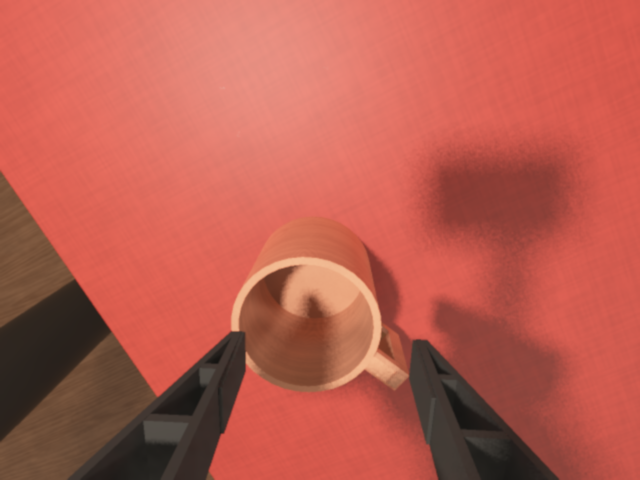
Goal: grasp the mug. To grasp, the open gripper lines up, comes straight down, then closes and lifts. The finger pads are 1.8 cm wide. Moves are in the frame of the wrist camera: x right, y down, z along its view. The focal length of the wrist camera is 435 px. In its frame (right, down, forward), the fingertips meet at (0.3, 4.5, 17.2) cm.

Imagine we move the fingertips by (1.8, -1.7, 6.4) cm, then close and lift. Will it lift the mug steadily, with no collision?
Yes.
